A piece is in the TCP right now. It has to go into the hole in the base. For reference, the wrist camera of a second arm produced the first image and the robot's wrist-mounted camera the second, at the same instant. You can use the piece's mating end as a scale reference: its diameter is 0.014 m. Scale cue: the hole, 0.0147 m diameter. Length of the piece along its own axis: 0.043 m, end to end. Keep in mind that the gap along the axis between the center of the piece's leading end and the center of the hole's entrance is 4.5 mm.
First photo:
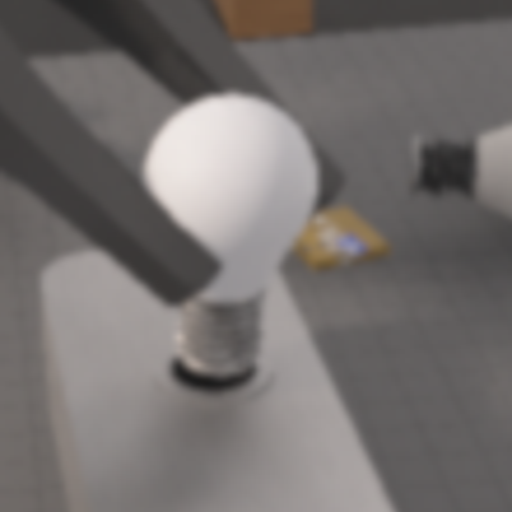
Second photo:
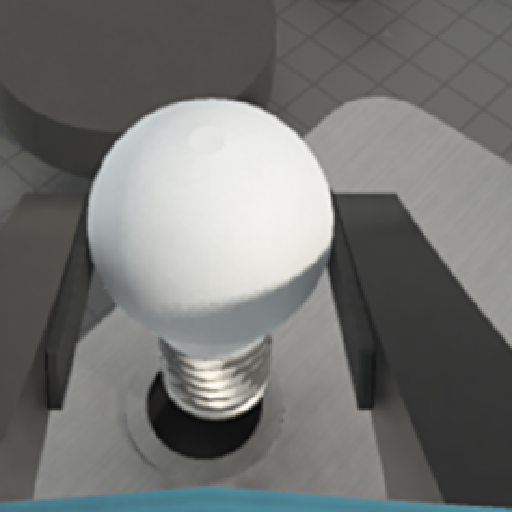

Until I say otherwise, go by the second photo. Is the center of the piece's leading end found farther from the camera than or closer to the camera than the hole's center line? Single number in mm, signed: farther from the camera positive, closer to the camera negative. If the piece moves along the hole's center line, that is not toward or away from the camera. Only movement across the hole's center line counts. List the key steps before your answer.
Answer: The second photo: lower end at (216, 369), hole at (204, 403)
The first photo: lower end at (218, 353), hole at (213, 368)
Let g be the gap along the axis, d the offset away from the second photo's camera, and s the offset to the right in the second photo
s ≈ 1.5 mm
In the second photo it looks 3.9 mm out along the axis: 0.45 g + 0.89 d - 0.01 s = 3.9
In the first photo it looks 2.5 mm out along the axis: 0.84 g - 0.32 d - 0.44 s = 2.5
Solving: g = 4.6 mm, d = 2.1 mm
Answer: 2.1
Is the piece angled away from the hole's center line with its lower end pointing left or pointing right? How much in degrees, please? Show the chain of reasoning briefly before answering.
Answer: Lower end at (216, 369)
30 mm back along its center line: (210, 221)
If it were straight, that would be at (217, 229)
The difference has a component of 6.8 px left
At about 9.44 px/mm, that's 6.8 / 9.44 = 0.7 mm
Its back end leans asin(0.7 / 30) = 1° that way, so its lower end points right
Answer: 1° right
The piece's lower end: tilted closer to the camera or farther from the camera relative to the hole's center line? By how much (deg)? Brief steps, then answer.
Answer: Lower end at (216, 369)
30 mm back along its center line: (210, 221)
If it were straight, that would be at (217, 229)
The difference has a component of 9.0 px farther from the camera
At about 7.85 px/mm, that's 9.0 / 7.85 = 1.1 mm
Its back end leans asin(1.1 / 30) = 2° that way, so its lower end points closer to the camera
Answer: 2° closer
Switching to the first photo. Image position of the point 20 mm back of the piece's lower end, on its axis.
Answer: (225, 243)
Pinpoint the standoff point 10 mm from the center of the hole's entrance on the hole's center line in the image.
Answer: (213, 316)
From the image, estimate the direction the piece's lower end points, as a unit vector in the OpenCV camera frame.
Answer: [0.01, 0.79, 0.62]
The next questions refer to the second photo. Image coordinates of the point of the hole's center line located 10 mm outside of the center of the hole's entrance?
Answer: (203, 363)
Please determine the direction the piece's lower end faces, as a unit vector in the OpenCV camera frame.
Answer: [0.02, 0.73, 0.68]
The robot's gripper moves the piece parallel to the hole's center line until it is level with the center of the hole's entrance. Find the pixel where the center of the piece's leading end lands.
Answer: (216, 387)
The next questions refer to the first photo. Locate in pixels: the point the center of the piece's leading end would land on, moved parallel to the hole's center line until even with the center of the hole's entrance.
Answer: (218, 376)
